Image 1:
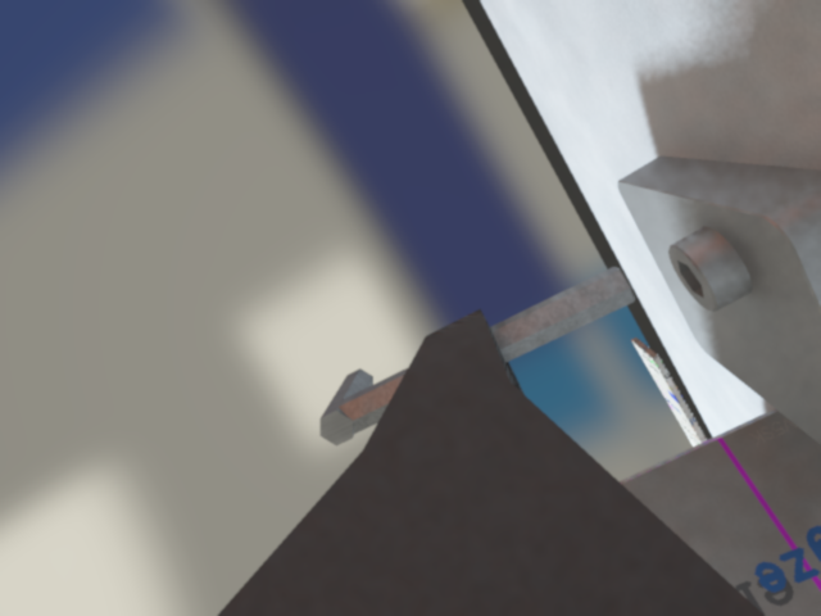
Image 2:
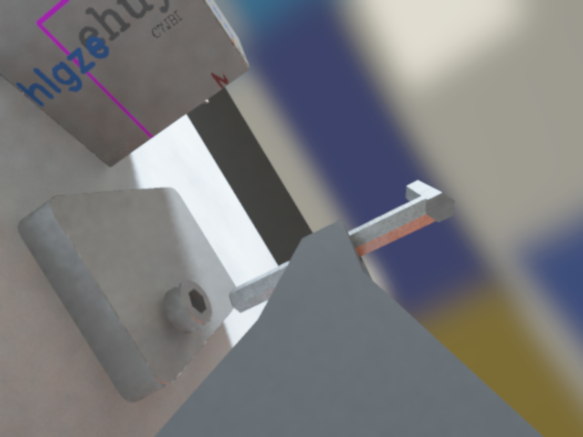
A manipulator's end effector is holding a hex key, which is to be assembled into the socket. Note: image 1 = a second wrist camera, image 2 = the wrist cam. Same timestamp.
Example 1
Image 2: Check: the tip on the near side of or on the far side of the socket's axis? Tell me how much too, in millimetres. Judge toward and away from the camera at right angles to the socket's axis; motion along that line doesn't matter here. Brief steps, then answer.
Image 2: tip at (235, 301), socket at (197, 301)
Image 1: tip at (625, 282), socket at (690, 279)
Let g be the gap along the axis, d the offset away from image 2's camera, and s the offset downward in image 2
s ≈ 6.2 mm
In image 2 it looks 10.1 mm out along the axis: 0.88 g + 0.48 d - 0.01 s = 10.1
In image 1 it looks -5.4 mm across the axis (down is positive): -0.54 d - 0.84 s = -5.4
Solving: g = 11.4 mm, d = 0.4 mm
=> far side, 0.4 mm
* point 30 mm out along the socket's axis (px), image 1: (557, 350)
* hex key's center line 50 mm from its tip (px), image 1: (412, 385)
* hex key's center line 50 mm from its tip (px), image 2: (376, 233)
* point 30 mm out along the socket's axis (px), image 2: (273, 257)
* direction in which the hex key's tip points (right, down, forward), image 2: [-0.87, 0.45, 0.19]
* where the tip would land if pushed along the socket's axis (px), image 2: (207, 317)
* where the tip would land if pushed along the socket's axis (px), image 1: (678, 253)
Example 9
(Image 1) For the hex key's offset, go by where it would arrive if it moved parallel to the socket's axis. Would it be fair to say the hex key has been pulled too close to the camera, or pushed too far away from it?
pulled
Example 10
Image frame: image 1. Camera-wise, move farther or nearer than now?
Farther
